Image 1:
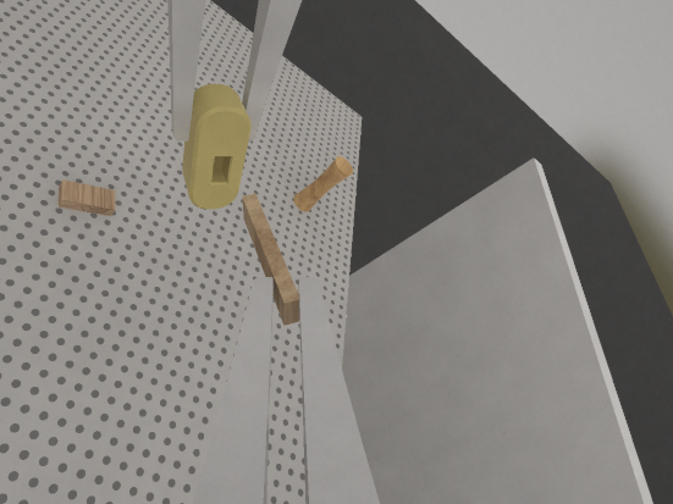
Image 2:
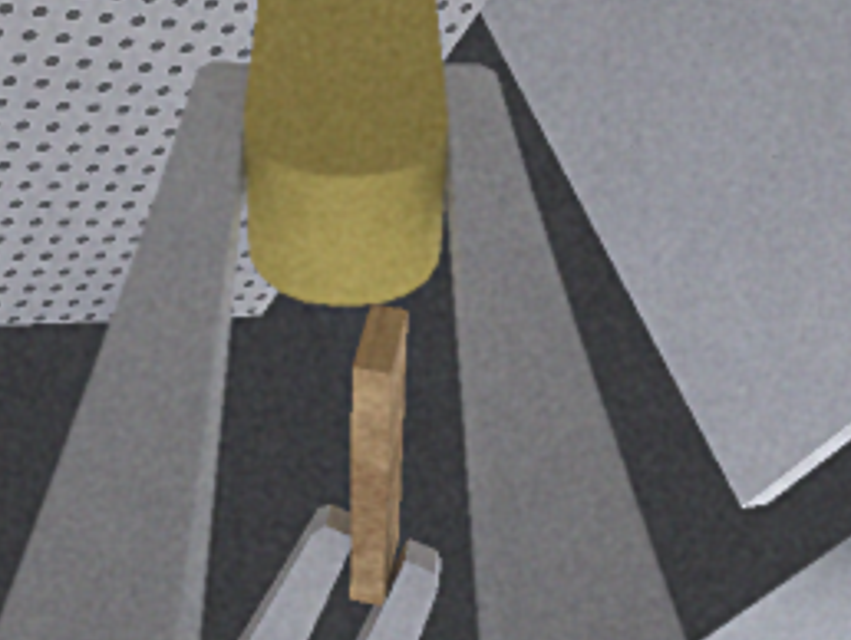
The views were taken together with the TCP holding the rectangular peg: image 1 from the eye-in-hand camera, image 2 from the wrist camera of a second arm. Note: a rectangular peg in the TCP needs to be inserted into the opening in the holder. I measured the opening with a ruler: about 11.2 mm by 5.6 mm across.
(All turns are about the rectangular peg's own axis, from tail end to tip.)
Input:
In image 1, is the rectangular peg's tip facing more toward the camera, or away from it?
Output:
away
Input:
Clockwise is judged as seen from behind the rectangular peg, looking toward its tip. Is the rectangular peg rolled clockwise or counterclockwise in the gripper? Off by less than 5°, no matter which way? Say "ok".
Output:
ok
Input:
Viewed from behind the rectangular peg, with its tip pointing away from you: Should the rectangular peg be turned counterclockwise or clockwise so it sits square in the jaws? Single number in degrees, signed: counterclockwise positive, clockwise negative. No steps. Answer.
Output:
1
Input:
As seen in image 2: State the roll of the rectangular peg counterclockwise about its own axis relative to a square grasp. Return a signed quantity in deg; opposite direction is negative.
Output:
1
